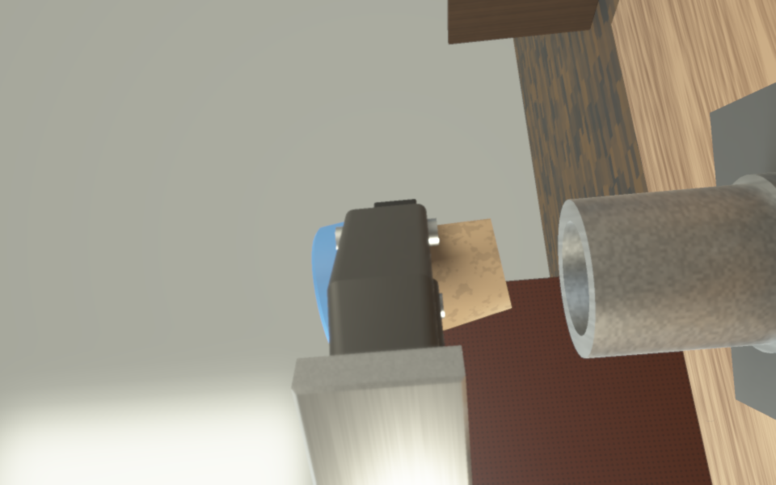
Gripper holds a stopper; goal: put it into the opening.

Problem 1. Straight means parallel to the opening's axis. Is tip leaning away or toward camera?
toward
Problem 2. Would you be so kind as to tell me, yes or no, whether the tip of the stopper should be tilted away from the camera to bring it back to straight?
Yes
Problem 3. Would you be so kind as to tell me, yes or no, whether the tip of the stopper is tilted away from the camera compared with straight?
No
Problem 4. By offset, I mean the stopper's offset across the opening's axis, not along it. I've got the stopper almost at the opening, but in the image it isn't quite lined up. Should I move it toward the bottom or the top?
bottom
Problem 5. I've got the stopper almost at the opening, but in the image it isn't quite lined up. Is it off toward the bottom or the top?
top
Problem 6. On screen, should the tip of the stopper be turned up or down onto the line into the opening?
down
